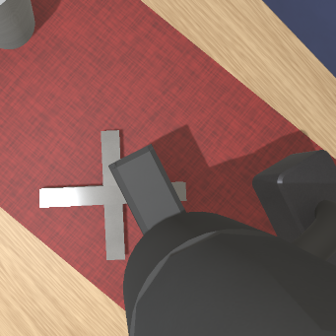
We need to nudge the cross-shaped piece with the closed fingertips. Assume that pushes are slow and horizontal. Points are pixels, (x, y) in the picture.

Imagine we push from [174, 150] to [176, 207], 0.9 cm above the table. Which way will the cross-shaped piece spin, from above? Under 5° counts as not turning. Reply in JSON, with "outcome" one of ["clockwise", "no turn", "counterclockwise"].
{"outcome": "clockwise"}
